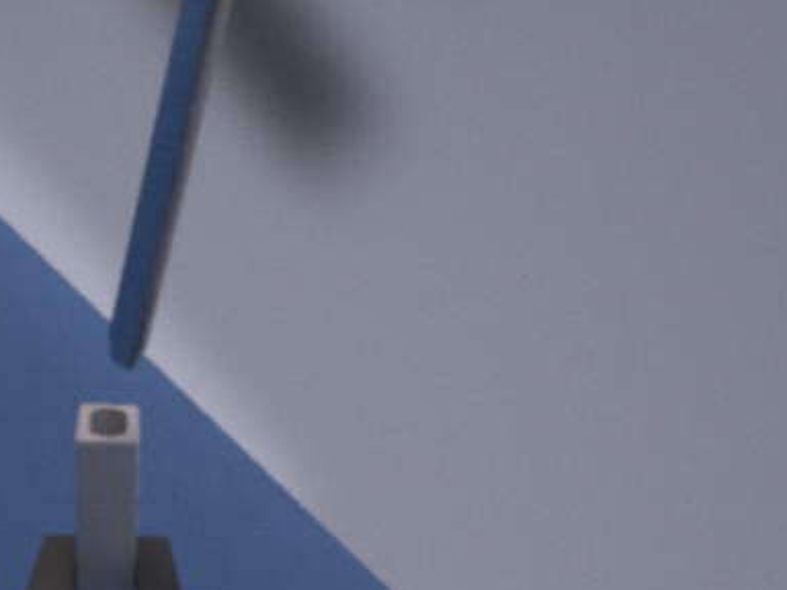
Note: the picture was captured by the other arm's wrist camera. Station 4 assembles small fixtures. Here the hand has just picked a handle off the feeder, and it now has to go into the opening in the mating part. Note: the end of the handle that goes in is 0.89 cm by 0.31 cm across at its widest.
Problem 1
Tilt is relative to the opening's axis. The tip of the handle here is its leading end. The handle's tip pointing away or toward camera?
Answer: toward
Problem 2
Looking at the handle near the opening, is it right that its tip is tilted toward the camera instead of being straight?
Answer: Yes
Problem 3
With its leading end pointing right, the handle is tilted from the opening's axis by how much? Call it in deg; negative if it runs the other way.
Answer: -12
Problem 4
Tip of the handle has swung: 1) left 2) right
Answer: 1
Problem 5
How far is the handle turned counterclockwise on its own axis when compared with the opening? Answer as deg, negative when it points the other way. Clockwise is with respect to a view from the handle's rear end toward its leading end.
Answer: 29
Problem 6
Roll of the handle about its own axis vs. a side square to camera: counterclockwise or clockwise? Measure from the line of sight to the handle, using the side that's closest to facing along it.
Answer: counterclockwise
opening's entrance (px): (108, 421)
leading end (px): (121, 364)
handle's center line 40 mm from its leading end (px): (189, 70)
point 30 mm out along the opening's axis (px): (110, 215)
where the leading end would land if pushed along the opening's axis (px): (120, 419)
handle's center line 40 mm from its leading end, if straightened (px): (127, 58)
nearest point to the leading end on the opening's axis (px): (109, 366)
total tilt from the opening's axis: 13°
